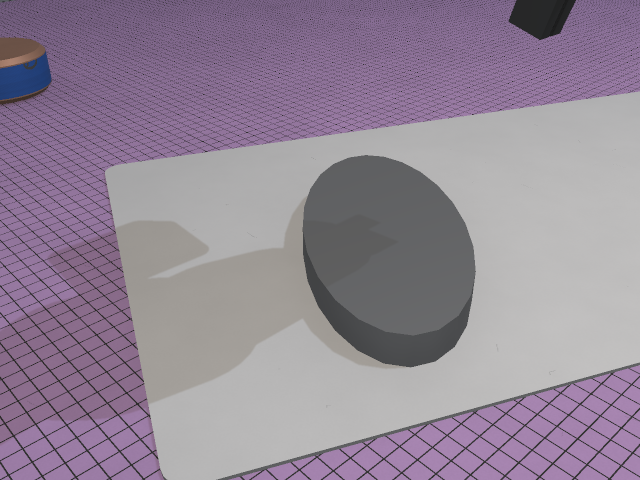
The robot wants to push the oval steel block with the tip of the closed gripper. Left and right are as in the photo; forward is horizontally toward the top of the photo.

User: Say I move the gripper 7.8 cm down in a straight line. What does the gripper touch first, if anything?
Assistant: Nothing
